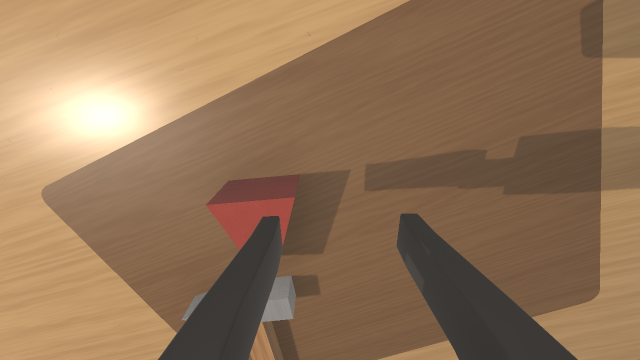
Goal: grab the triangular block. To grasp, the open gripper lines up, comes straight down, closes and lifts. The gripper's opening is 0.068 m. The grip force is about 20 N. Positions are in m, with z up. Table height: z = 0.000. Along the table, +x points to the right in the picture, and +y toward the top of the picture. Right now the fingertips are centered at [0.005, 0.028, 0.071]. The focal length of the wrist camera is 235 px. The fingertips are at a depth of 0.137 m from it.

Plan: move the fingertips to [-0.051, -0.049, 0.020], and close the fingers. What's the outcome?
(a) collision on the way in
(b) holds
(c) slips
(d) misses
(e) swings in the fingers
b

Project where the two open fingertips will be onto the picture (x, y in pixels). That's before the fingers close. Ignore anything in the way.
[232, 272] and [307, 270]

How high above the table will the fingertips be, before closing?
0.020 m

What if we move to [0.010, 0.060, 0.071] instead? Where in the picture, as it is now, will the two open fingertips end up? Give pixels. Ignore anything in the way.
[286, 183] and [414, 181]

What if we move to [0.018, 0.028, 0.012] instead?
[307, 190] and [391, 188]

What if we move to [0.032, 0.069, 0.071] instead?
[328, 168] and [460, 165]
